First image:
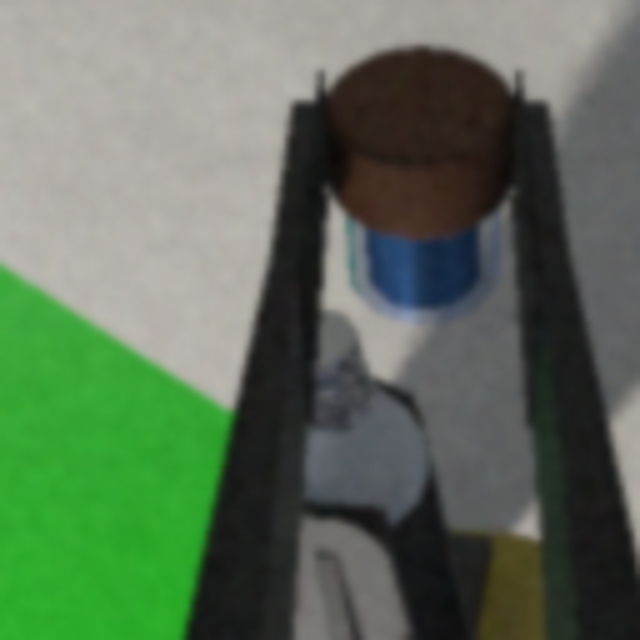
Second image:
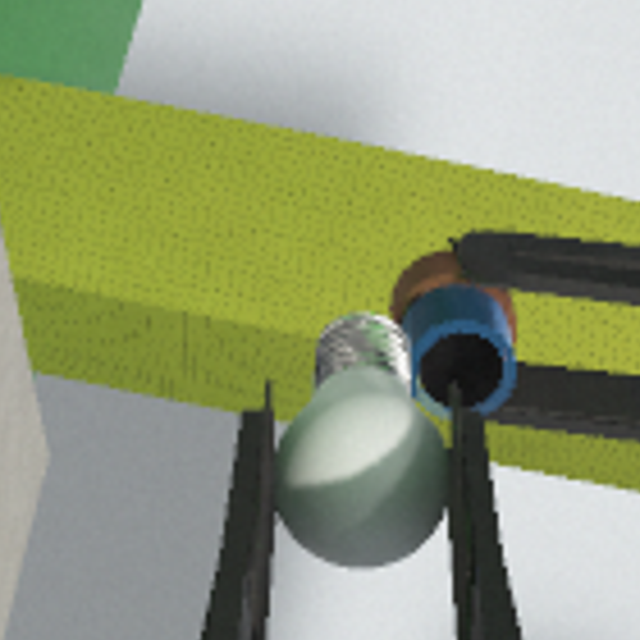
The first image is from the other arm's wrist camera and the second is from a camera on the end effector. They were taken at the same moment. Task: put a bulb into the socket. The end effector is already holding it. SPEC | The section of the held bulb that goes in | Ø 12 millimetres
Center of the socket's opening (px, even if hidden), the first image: (424, 270)
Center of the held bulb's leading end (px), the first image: (311, 339)
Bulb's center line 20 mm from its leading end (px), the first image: (346, 438)
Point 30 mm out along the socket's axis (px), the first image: (429, 446)
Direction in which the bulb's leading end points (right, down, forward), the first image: [-0.19, -0.78, -0.59]
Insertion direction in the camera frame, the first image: [-0.02, -0.79, -0.61]
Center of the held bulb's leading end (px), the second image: (363, 349)
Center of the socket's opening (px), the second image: (460, 371)
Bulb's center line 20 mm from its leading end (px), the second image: (362, 450)
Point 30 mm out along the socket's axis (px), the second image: (477, 474)
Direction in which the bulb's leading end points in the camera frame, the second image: [0.00, -0.59, 0.81]
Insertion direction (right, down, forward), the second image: [-0.02, -0.45, 0.90]
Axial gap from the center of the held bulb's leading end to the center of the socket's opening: 29 mm
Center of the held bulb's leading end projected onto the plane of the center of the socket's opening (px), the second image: (359, 257)
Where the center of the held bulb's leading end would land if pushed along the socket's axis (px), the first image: (295, 166)

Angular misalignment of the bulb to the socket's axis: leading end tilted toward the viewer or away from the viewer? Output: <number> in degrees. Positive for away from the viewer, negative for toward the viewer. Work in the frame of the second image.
-10

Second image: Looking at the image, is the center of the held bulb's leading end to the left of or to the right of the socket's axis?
Left

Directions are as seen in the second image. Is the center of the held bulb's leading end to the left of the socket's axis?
Yes

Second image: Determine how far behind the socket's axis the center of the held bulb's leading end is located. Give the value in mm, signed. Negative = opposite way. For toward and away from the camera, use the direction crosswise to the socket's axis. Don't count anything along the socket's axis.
-19
